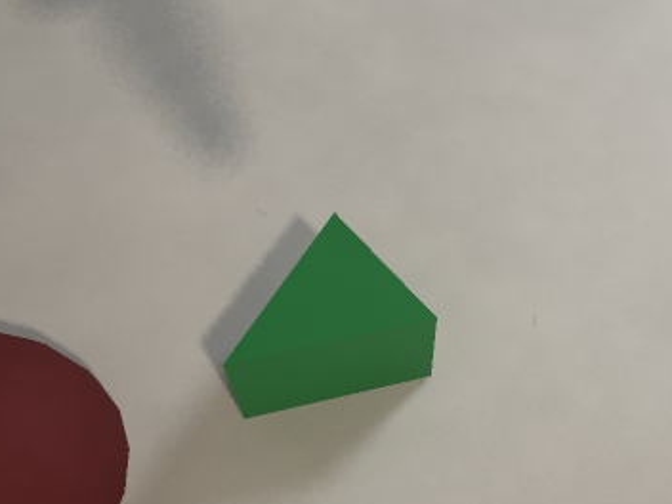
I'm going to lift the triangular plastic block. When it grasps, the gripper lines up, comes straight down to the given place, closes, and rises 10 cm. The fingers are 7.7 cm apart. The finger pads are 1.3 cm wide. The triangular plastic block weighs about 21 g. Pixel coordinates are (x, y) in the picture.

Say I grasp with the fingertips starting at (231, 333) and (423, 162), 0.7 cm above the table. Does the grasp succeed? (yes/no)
no
